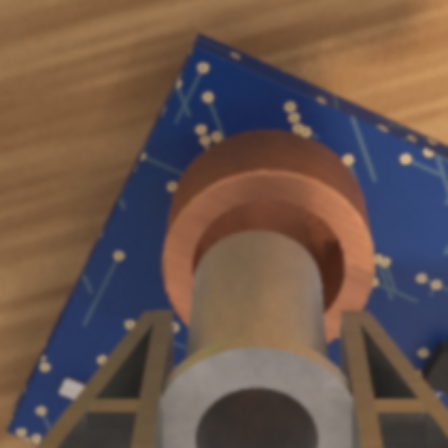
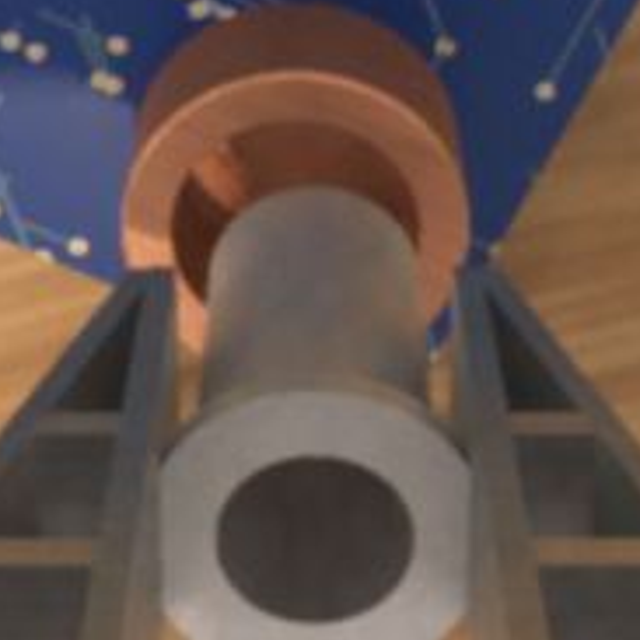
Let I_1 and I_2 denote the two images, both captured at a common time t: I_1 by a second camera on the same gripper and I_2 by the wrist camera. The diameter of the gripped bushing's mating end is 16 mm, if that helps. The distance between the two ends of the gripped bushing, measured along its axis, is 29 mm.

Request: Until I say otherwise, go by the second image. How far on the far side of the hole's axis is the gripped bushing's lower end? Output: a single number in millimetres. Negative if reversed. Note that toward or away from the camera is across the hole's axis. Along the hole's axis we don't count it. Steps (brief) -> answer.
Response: The second image: leading end at (314, 280), hole at (295, 232)
The first image: leading end at (257, 287), hole at (268, 269)
Let g be the gap along the axis, d the offset away from the second image's camera, and s the offset to the right in the second image
s ≈ 1.5 mm
In the second image it looks 3.5 mm out along the axis: 0.51 g + 0.86 d - 0.01 s = 3.5
In the first image it looks 2.3 mm out along the axis: 0.5 g - 0.87 d - 0.02 s = 2.3
Solving: g = 5.8 mm, d = 0.7 mm
Final answer: 0.7
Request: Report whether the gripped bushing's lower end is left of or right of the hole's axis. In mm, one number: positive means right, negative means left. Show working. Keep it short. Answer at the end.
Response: Leading end at (314, 280), hole at (295, 232)
Gap along the axis ≈ 5.7 mm
Pushed straight in, it lands at (314, 240)
Its miss has a component of 19.2 px right
Scale that way ≈ 12.6 px/mm
Offset = 19.2 / 12.6 = 1.5 mm
Final answer: 1.5
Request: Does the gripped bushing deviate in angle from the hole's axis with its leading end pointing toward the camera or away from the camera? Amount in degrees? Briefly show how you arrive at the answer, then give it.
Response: If it were straight, the gripped bushing would be seen about 32° from end-on
It's seen about 32° from end-on
Its rear end leans 32 - 32 = 0°
Final answer: 0 degrees
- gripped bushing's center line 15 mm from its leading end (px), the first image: (256, 357)
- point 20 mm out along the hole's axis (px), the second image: (292, 385)
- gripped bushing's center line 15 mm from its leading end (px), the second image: (314, 400)
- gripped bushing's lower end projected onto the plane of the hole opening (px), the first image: (257, 264)
